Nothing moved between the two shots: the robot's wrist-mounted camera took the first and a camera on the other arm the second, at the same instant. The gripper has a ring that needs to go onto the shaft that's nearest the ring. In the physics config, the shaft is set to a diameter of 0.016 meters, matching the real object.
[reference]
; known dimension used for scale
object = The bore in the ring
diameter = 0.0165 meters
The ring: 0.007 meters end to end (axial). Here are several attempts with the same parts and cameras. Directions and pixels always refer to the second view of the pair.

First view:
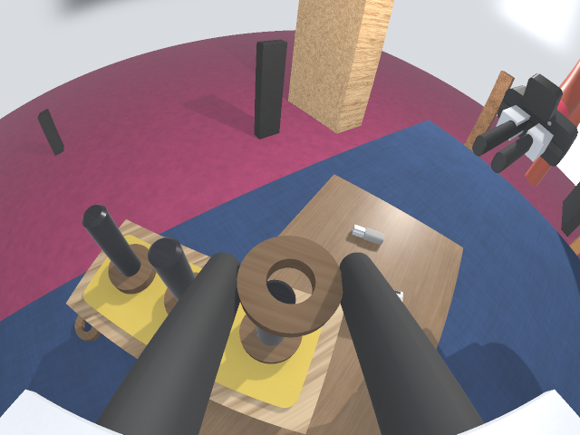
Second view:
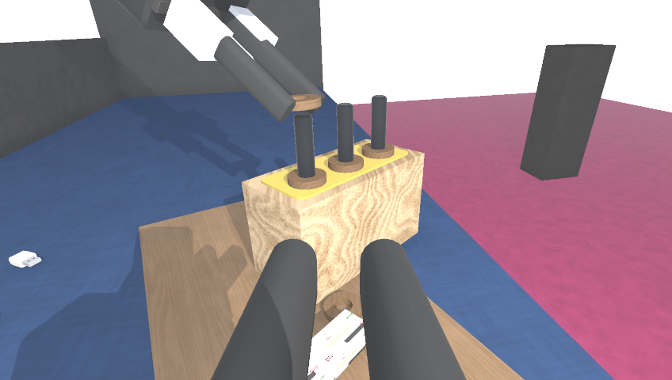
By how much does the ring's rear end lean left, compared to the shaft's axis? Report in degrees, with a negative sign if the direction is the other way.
2

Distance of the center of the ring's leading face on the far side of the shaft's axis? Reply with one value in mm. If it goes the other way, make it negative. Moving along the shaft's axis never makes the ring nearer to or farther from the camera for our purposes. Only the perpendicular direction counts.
-4

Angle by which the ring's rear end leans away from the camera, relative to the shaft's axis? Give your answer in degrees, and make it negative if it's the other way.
1

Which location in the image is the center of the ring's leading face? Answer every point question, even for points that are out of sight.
[299, 106]

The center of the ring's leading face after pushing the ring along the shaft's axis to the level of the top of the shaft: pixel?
[300, 114]

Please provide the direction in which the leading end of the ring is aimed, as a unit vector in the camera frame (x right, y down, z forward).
[0.05, 0.91, 0.42]

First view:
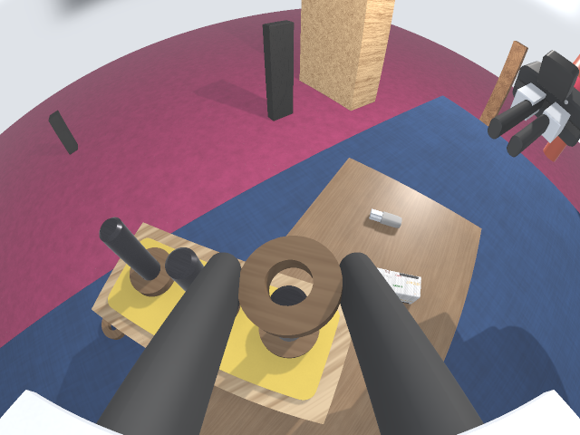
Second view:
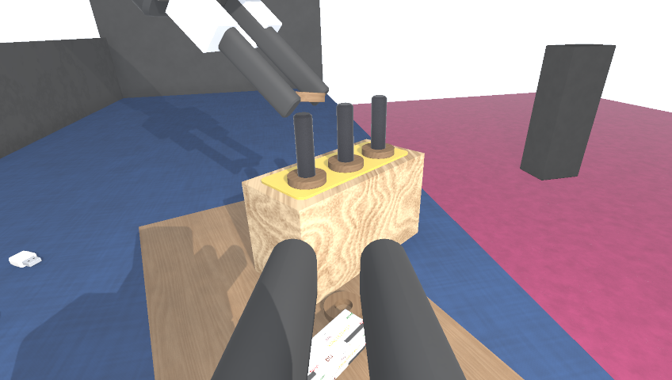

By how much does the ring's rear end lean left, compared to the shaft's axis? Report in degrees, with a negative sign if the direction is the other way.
-5

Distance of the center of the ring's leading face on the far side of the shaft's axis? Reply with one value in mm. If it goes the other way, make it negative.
-2

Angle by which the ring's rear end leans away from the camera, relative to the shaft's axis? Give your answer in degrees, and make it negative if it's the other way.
9

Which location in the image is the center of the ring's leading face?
[303, 100]

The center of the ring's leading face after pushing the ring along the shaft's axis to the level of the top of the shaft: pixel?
[304, 114]

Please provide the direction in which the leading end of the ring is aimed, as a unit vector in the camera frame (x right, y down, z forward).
[-0.05, 0.96, 0.28]

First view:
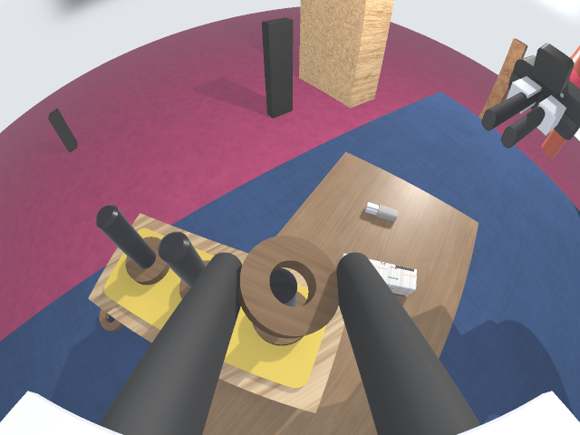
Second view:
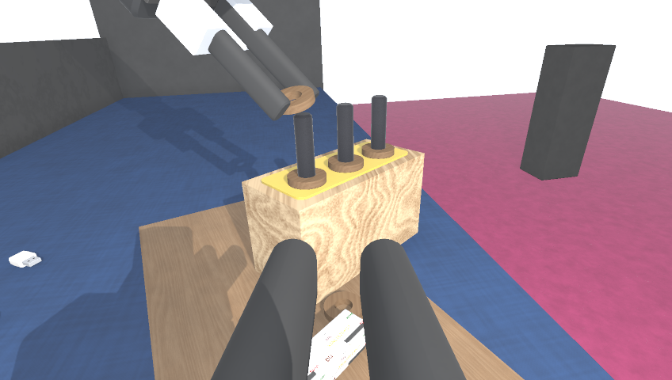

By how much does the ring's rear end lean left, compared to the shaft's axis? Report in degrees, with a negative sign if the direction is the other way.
10

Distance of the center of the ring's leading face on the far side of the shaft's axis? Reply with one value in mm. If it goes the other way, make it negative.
-1

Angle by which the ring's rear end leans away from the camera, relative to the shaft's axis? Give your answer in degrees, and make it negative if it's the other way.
-15

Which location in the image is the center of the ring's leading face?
[294, 103]

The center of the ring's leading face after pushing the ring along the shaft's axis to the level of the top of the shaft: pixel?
[295, 114]

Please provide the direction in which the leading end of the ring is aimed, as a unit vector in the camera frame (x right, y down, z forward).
[0.17, 0.73, 0.66]
